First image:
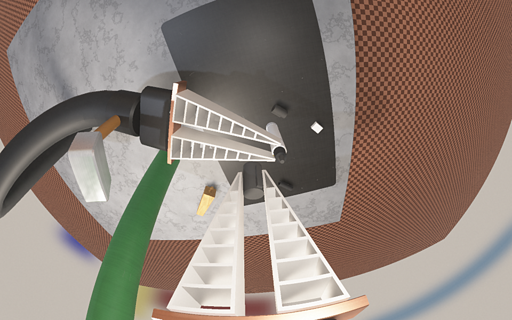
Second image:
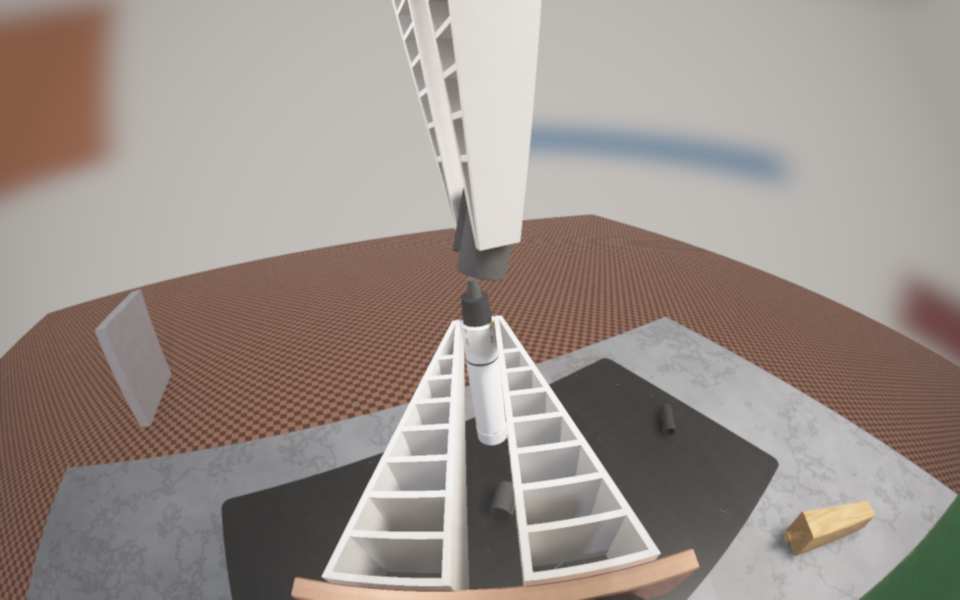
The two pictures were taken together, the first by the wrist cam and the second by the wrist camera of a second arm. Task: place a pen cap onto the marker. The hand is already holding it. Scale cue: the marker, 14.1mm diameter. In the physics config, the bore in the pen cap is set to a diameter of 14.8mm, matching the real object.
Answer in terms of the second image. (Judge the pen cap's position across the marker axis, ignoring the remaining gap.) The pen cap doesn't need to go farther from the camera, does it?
Yes, it does.
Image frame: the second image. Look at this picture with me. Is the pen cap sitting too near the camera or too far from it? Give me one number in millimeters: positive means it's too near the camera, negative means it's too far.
+31 mm
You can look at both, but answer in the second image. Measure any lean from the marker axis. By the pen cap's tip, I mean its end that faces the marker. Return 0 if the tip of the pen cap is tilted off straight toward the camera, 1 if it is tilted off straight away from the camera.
0
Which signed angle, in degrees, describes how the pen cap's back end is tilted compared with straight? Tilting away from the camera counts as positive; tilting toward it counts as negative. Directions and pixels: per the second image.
+5°
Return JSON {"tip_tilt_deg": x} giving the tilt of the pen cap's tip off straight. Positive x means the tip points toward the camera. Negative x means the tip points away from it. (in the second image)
{"tip_tilt_deg": 5}
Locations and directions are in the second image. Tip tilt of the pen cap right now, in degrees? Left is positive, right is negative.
+17°
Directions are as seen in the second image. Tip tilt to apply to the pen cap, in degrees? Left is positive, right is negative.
-17°
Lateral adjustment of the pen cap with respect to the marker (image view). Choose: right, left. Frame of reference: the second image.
Left
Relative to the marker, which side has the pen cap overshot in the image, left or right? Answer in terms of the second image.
Right
